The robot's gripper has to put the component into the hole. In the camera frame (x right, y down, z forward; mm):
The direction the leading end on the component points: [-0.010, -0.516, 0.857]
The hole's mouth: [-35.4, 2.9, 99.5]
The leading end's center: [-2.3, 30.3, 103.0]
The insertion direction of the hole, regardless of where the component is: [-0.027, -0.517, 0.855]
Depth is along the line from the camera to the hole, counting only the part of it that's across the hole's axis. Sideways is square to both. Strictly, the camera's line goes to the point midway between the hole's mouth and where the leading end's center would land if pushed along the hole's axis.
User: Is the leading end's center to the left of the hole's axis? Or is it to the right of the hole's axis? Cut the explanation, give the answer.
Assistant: right
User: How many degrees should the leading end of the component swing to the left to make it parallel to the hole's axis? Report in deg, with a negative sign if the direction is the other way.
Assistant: +1
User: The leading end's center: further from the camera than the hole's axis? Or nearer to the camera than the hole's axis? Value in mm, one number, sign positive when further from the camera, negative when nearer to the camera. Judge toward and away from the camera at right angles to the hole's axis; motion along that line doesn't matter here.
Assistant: +16.5
